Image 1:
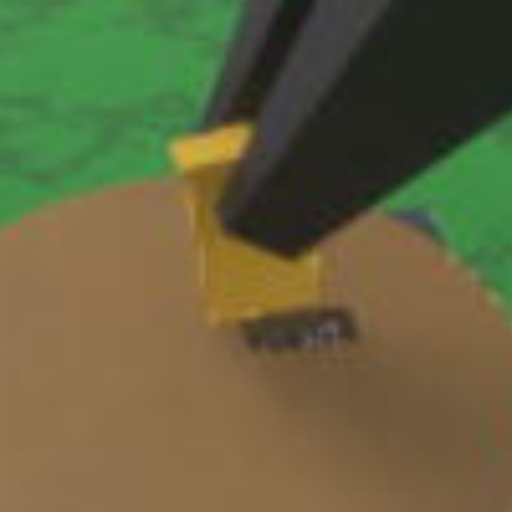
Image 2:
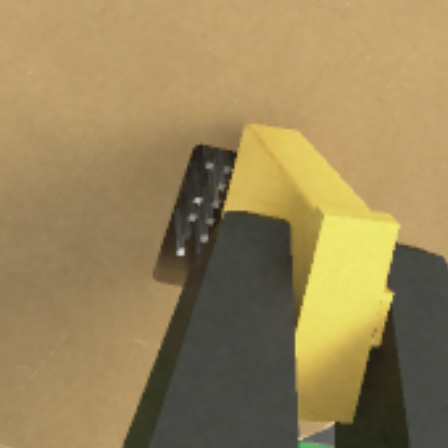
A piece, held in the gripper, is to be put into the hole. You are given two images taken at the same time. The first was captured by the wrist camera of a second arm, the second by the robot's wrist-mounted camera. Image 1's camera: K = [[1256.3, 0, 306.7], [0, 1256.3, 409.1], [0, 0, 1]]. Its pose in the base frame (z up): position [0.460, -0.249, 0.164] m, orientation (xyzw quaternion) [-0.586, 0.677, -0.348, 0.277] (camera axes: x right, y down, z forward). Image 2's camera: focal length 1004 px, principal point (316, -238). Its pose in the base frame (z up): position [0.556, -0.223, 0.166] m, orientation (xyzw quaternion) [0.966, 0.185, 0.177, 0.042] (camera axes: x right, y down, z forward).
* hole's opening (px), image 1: (299, 328)
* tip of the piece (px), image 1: (262, 301)
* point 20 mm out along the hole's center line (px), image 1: (310, 210)
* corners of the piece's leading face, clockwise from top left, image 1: (204, 300), (309, 277), (321, 302), (213, 327)
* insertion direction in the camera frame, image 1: [-0.07, 0.69, 0.72]
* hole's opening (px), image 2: (204, 218)
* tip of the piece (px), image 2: (255, 196)
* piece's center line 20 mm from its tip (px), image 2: (320, 293)
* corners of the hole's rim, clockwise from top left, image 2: (194, 142), (259, 157), (214, 293), (150, 280)
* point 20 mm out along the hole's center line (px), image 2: (219, 343)
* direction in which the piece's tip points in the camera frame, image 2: [-0.34, -0.01, 0.94]
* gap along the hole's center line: 2 mm
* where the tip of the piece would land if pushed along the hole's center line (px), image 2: (253, 187)
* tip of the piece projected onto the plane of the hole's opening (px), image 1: (261, 312)

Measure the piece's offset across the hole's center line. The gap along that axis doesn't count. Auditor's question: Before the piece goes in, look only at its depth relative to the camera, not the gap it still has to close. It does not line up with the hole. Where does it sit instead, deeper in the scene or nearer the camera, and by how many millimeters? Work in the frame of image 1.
Deeper in the scene, 3 mm

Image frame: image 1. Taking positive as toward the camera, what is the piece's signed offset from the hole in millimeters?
-3 mm

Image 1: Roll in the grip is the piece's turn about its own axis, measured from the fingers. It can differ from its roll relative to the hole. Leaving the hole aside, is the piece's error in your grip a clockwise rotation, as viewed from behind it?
No

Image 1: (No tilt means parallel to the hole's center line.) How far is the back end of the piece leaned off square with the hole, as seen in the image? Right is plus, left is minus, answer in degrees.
-9°

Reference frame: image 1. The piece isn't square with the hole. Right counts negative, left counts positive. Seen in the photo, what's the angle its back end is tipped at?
9°

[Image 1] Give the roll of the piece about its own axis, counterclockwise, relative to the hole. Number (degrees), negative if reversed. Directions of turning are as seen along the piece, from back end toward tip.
+2

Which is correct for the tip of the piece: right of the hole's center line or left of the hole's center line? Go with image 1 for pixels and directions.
left

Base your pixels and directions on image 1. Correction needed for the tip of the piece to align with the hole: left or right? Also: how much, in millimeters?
right, 5 mm

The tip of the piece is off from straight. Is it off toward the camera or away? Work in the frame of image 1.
toward

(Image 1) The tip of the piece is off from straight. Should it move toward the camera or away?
away

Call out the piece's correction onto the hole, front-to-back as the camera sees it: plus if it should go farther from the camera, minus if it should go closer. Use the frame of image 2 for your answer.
+2 mm

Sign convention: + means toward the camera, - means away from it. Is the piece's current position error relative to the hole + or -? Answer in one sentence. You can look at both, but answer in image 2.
The error is +.

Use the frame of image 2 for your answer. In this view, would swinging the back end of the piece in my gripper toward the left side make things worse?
No

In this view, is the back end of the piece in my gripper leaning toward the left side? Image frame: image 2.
No
